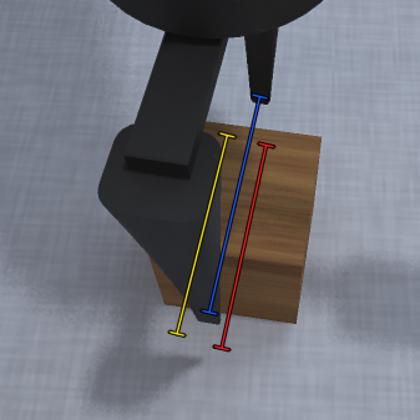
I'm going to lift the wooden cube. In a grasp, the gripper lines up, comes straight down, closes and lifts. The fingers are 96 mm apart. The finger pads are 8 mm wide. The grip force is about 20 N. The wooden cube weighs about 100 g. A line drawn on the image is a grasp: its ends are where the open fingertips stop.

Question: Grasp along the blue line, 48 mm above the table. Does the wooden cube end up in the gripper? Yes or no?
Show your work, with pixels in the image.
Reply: Open fingertips: (209, 312) and (259, 96)
Way in: clear.
The fingers overlap it by 8 mm from their tips.
Width at the pads: 55 mm
Once gripped, the pads press on it head-on.
Weight: about 100 g
Center of mass: (239, 224), 1 mm horizontally from the middle of where it's gripped
The pads can hold that.
Answer: Yes
